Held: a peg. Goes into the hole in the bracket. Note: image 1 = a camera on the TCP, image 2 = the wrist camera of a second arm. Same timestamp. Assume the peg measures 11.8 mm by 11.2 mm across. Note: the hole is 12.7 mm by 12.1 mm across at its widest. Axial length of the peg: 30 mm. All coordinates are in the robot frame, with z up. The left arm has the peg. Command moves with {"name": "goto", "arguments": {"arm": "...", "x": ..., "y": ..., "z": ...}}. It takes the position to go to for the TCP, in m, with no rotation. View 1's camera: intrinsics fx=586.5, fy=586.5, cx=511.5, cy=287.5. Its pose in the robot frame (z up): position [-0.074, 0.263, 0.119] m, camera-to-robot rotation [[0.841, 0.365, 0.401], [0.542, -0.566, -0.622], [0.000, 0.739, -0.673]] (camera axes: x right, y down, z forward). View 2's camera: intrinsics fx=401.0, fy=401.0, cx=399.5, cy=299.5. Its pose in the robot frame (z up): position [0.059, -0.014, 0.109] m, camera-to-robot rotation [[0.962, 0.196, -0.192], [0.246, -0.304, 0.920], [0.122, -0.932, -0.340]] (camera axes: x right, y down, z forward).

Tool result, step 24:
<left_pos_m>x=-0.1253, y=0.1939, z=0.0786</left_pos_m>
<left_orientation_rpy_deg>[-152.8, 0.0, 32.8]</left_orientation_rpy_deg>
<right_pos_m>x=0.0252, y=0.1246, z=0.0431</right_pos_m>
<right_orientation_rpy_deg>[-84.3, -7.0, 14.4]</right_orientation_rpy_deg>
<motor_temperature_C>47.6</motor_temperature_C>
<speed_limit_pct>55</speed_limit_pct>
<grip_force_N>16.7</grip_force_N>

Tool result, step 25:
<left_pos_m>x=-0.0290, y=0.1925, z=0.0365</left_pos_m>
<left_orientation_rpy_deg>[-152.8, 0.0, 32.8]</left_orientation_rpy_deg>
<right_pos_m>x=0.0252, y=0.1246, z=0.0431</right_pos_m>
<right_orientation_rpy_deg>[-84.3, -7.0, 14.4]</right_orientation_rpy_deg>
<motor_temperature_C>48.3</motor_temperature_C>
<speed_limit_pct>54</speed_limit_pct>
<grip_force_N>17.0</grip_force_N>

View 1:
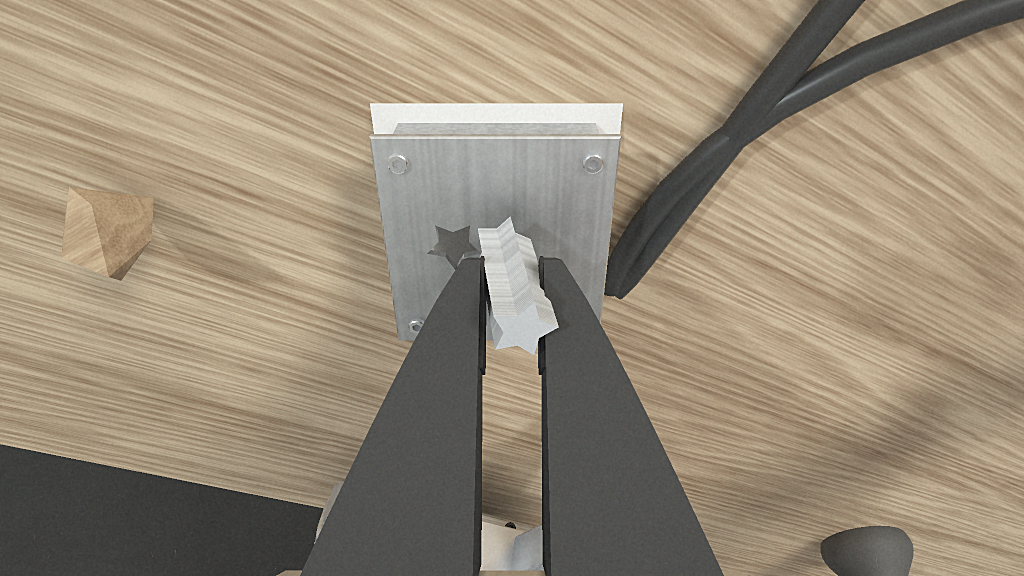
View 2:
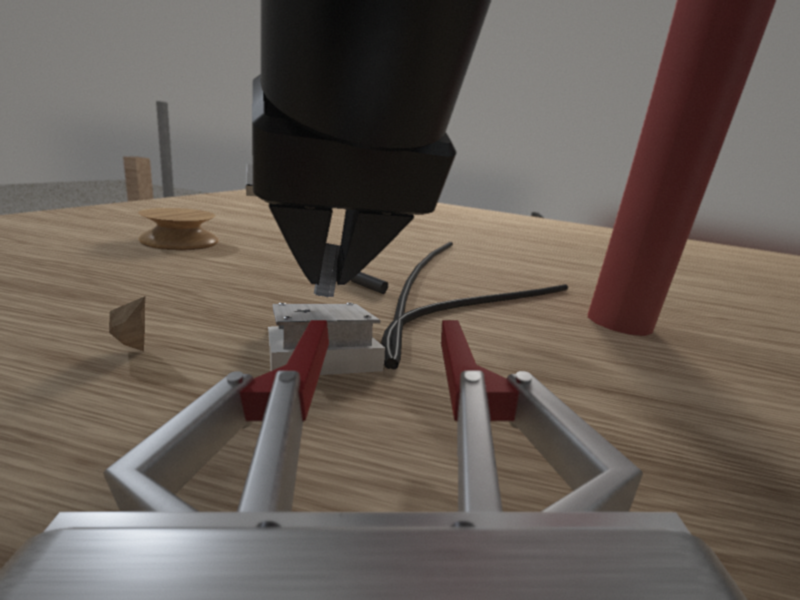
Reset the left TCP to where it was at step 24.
{"name": "goto", "arguments": {"arm": "left", "x": -0.1253, "y": 0.1939, "z": 0.0786}}
